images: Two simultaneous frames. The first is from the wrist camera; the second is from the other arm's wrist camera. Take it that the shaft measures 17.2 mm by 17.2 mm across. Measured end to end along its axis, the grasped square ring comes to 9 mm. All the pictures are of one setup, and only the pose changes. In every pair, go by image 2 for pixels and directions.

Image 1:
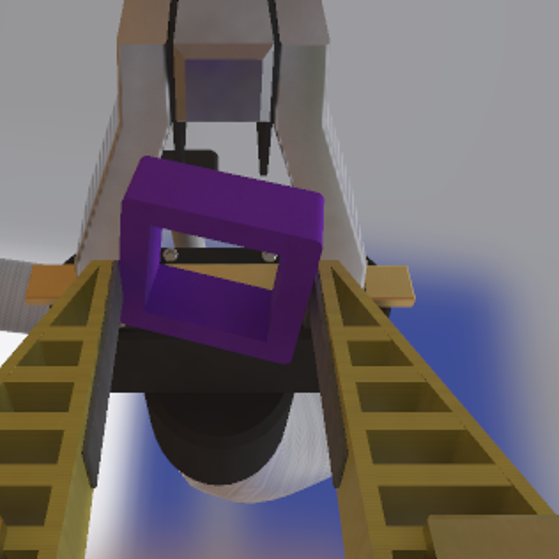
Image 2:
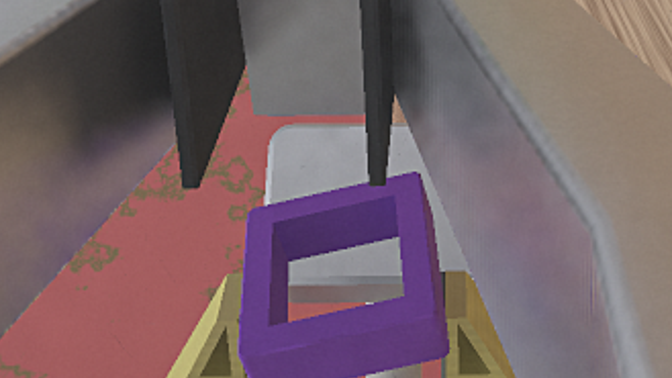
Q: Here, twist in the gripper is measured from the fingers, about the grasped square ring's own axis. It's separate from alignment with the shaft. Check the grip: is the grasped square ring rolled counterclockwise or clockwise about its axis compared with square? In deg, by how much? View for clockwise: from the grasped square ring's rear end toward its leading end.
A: 6° clockwise
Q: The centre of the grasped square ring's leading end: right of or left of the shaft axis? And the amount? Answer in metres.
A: 0.0013 m left
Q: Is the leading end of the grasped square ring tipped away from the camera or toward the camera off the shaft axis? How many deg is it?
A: 0°
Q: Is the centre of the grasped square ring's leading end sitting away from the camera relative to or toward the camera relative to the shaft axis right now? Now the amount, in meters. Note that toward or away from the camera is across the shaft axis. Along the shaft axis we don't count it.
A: 0.0107 m toward
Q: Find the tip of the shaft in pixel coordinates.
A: [327, 83]
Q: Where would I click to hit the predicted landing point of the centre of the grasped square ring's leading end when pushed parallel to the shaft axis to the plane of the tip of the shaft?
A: [322, 137]
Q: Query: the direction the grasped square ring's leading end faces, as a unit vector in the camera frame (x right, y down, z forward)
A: [-0.20, -0.82, -0.53]

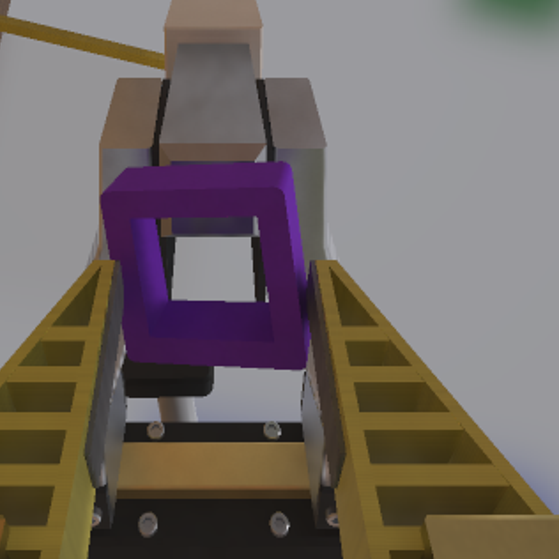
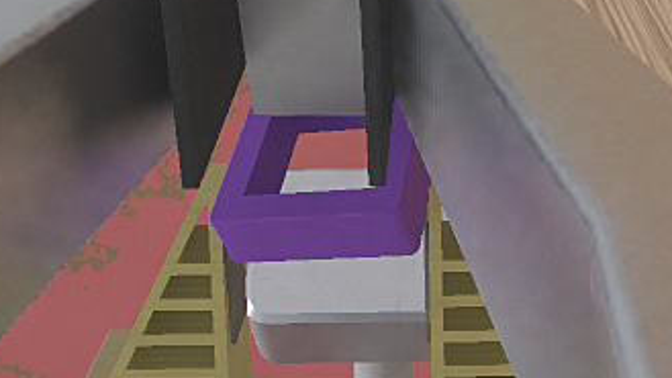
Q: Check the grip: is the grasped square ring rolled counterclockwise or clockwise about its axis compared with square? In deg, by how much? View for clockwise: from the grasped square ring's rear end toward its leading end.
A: 8° counterclockwise
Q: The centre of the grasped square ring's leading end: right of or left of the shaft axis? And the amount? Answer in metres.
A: 0.0012 m left
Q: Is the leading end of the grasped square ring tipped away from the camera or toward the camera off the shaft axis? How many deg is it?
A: 3° toward
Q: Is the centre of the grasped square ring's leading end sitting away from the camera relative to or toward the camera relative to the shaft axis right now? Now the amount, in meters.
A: 0.0046 m toward
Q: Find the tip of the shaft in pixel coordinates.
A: [327, 83]
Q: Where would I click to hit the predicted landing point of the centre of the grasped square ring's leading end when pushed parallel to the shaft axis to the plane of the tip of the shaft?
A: [320, 106]
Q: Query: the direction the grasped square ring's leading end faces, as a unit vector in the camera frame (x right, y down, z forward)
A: [-0.26, -0.78, -0.57]

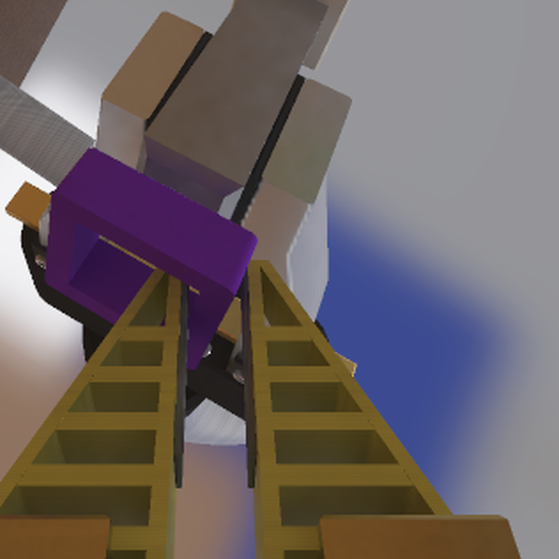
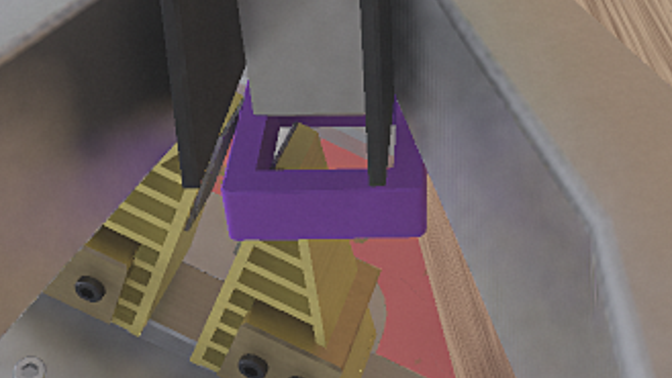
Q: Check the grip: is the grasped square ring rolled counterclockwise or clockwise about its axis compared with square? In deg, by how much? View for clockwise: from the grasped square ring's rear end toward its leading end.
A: 14° clockwise
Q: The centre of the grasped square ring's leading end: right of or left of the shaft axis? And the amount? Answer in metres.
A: 0.0001 m left
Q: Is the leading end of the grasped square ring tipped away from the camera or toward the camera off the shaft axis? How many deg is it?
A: 0°
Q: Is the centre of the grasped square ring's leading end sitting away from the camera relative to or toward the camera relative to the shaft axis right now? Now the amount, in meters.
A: 0.0002 m toward
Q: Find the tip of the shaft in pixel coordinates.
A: [327, 83]
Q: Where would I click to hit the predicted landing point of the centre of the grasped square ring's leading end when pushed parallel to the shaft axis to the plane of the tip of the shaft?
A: [326, 84]
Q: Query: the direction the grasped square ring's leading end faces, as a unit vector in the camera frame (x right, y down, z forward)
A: [-0.03, -0.86, -0.51]

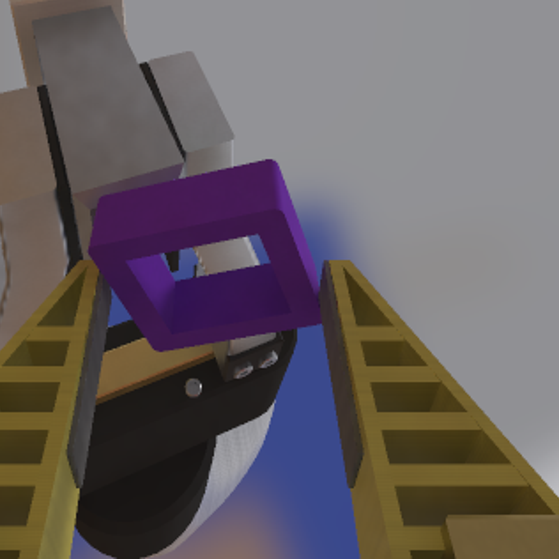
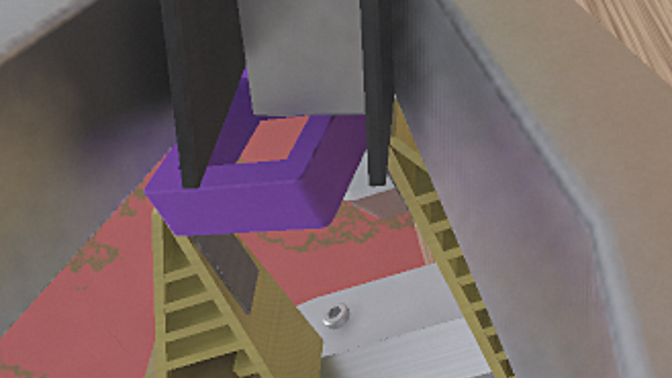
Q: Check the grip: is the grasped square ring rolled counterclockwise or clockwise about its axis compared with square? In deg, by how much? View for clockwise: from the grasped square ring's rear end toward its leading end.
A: 17° counterclockwise
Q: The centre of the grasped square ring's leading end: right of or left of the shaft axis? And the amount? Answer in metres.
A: 0.0098 m left
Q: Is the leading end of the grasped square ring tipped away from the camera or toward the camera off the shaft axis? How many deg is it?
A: 6° away
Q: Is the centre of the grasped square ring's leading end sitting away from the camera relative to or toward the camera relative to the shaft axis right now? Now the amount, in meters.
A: 0.0022 m away
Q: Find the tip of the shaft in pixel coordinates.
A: [327, 83]
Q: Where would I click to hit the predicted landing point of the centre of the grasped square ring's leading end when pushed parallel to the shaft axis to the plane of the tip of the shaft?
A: [254, 83]
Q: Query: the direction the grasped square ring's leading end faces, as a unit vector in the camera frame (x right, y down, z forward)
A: [-0.38, -0.81, -0.45]

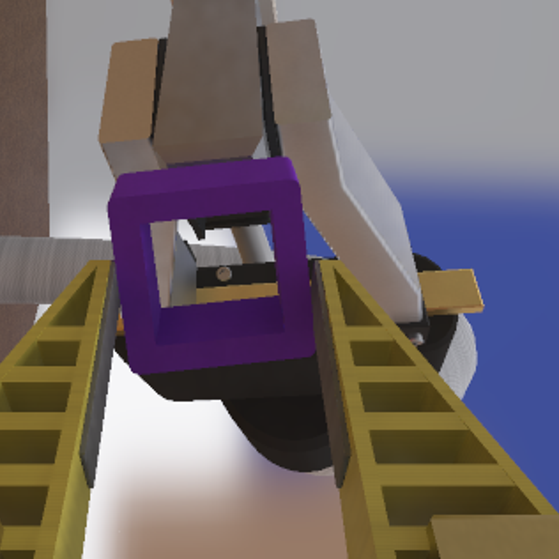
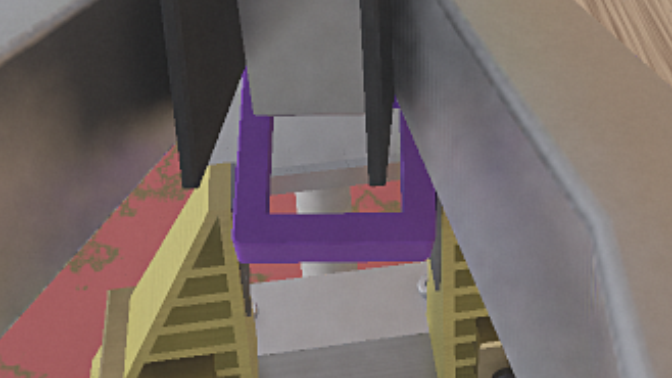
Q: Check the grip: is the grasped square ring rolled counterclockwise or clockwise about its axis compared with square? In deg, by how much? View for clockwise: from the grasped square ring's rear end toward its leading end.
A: 6° counterclockwise
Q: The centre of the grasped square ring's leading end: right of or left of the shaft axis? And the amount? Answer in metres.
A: 0.0004 m right
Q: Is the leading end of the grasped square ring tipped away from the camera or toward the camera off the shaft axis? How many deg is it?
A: 28° toward
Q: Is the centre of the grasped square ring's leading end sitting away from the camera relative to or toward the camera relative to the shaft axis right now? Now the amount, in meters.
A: 0.0050 m toward
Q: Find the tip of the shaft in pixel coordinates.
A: [327, 83]
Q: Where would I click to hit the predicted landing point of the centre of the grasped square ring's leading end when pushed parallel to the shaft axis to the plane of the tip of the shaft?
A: [332, 106]
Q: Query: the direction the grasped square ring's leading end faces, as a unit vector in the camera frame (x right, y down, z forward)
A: [0.08, -0.53, -0.84]

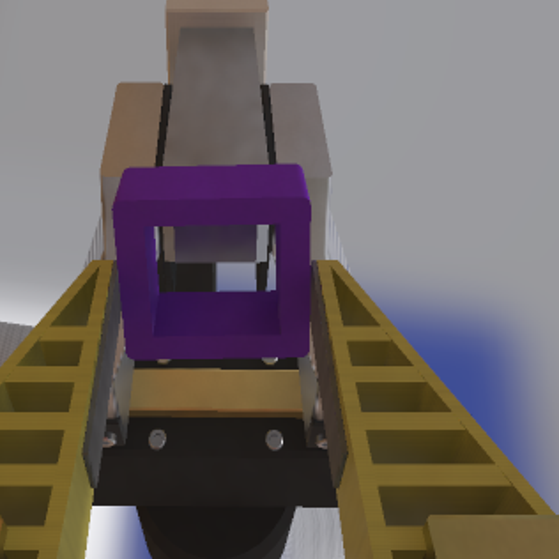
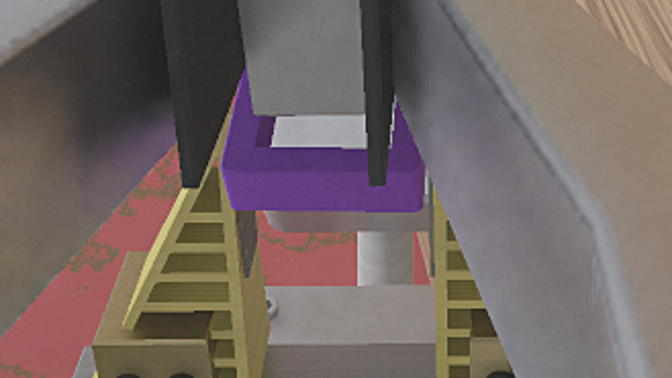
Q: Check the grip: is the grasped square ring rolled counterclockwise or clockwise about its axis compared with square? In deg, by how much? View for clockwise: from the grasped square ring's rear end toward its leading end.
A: 2° counterclockwise
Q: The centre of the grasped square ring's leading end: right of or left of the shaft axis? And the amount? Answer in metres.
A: 0.0003 m right
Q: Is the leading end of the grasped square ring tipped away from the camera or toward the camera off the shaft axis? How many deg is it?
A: 10° toward
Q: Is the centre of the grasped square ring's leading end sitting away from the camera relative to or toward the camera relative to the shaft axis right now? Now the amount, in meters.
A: 0.0017 m away
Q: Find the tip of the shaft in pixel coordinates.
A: [327, 83]
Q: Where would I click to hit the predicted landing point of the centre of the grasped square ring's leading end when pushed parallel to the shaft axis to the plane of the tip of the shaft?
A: [328, 75]
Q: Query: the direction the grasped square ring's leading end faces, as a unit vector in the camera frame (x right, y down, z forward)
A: [-0.03, -0.75, -0.66]
